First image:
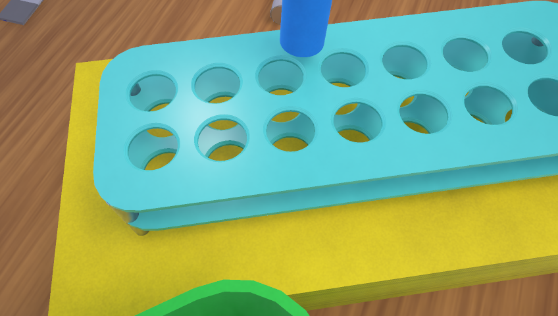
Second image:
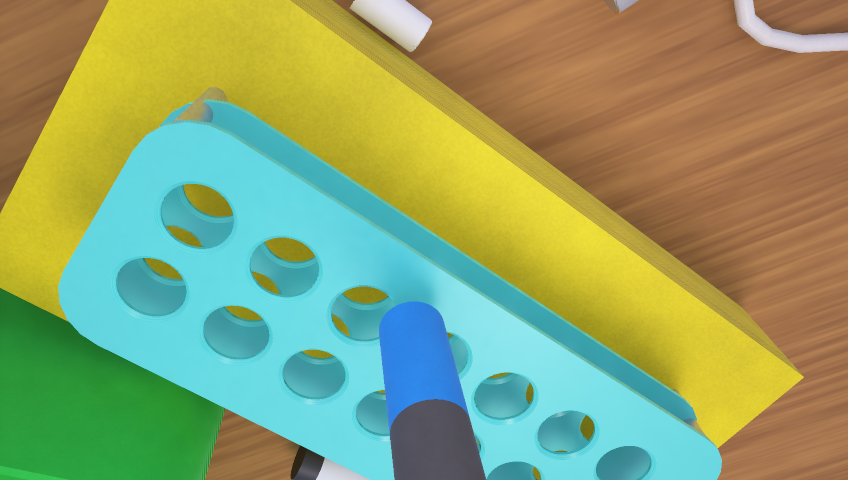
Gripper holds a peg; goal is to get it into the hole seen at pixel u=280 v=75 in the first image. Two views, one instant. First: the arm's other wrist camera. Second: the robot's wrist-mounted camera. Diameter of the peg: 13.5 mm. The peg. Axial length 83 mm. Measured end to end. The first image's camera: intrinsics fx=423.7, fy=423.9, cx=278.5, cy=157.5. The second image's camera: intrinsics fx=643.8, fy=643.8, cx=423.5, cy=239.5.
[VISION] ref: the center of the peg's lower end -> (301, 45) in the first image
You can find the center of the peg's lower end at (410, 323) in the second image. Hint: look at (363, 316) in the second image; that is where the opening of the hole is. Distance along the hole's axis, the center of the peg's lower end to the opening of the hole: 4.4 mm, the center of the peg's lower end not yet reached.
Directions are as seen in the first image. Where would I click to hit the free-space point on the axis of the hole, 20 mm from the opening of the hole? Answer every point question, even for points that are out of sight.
(280, 26)

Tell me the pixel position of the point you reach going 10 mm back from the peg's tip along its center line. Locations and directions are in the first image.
(304, 20)

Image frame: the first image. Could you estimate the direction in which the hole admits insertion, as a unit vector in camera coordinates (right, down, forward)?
[0.01, 0.47, 0.88]

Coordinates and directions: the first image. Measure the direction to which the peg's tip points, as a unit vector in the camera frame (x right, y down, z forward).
[-0.05, 0.52, 0.85]

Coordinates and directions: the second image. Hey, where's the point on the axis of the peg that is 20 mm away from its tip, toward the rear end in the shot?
(422, 387)

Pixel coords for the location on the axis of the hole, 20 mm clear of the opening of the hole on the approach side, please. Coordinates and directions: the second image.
(359, 376)

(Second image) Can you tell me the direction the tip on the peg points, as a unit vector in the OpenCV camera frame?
[-0.12, -0.45, 0.88]

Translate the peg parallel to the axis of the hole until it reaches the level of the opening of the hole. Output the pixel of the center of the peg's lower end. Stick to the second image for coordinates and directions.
(410, 312)

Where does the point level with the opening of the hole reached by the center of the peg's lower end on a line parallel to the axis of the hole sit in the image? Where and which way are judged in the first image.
(300, 55)

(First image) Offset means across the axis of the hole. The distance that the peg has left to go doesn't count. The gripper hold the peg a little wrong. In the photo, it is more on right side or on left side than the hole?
Right side

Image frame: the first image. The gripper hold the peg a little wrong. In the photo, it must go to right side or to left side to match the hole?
Left side

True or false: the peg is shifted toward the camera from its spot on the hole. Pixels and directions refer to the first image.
False

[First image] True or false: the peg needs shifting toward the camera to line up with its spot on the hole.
True

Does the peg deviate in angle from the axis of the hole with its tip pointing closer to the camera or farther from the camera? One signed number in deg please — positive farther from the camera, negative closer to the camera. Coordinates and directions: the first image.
-3

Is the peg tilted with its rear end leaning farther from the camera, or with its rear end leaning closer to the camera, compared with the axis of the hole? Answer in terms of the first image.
farther

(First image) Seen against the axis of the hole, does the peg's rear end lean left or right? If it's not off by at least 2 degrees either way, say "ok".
right

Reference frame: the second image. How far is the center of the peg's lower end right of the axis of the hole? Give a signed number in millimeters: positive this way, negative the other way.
9.9

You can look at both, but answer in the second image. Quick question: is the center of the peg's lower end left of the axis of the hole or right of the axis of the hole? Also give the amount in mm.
9.9 mm right

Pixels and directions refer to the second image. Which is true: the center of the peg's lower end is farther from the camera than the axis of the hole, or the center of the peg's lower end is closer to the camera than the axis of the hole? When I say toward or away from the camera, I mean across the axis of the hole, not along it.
closer

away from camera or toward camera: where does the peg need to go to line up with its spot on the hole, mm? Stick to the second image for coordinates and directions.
away from camera, 1.3 mm
